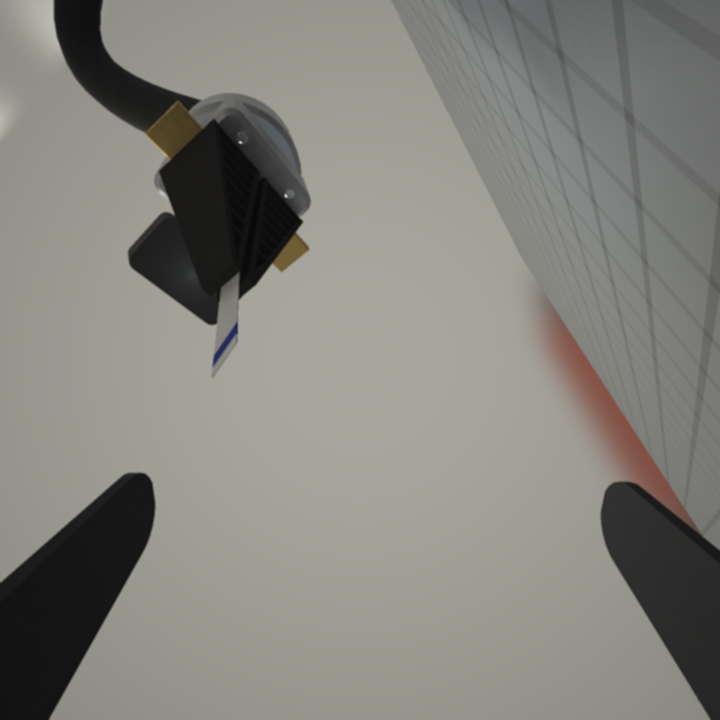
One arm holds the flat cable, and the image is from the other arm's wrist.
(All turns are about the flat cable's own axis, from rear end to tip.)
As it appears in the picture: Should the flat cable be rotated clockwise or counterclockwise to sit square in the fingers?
Clockwise

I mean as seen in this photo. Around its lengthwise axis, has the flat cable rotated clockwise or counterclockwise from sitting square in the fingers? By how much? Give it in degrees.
Counterclockwise, 16 degrees

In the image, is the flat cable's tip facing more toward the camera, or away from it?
Toward
